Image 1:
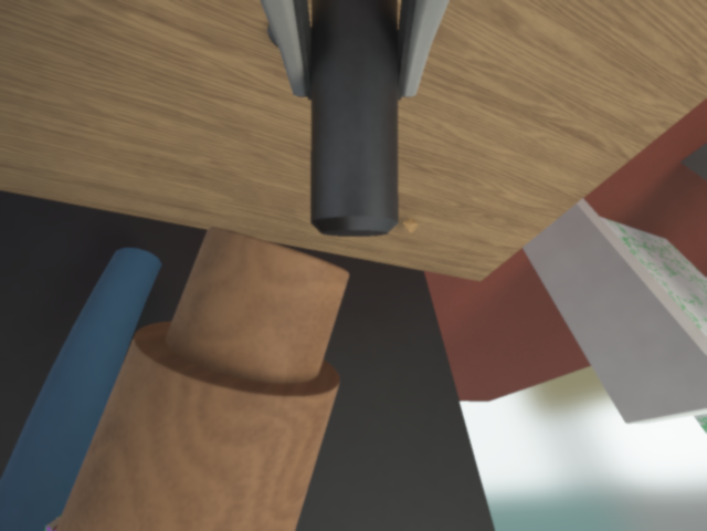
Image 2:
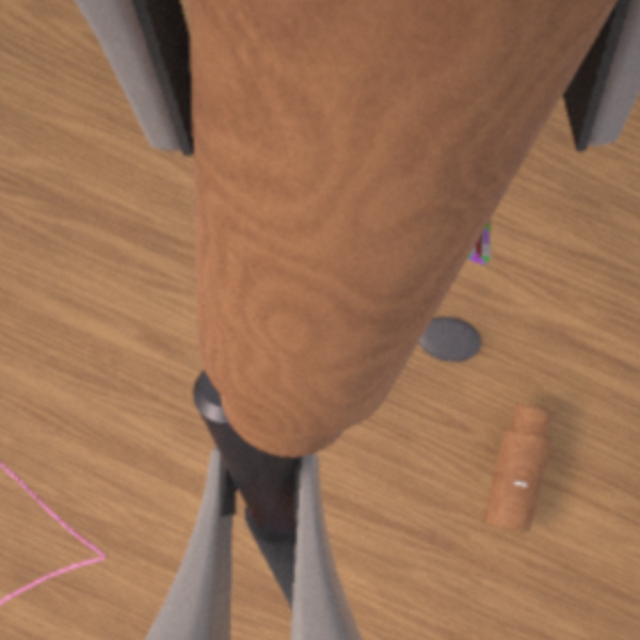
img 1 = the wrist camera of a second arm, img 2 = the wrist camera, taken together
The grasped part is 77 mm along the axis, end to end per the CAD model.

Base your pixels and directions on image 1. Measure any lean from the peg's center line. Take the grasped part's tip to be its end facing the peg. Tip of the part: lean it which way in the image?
Left
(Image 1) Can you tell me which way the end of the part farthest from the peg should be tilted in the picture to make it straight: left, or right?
Right
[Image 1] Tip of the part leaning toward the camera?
No
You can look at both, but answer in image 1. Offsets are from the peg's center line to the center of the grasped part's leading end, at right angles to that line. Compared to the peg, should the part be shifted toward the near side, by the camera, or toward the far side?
Toward the far side, 4.5 mm.
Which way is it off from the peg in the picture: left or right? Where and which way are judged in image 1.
Left
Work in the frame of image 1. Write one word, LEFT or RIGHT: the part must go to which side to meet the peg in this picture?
RIGHT
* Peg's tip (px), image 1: [354, 233]
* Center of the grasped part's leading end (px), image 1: [283, 252]
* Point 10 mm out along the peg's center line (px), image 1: [354, 285]
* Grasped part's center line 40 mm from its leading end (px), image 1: [196, 500]
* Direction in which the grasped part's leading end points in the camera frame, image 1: [0.30, -0.95, 0.13]
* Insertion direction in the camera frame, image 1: [0.00, -1.00, 0.03]
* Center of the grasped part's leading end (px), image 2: [288, 397]
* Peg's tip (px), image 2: [233, 381]
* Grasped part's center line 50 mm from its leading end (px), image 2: [348, 170]
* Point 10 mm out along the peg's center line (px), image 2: [219, 346]
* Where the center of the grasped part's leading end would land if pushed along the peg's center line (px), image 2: [291, 409]
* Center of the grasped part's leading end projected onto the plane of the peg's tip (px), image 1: [283, 230]
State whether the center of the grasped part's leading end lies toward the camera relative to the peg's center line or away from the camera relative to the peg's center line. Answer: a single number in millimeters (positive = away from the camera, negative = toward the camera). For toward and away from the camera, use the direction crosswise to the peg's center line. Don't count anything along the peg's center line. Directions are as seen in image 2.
-10.3
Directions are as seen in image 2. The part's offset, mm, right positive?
8.9 mm
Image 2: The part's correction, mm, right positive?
-8.9 mm
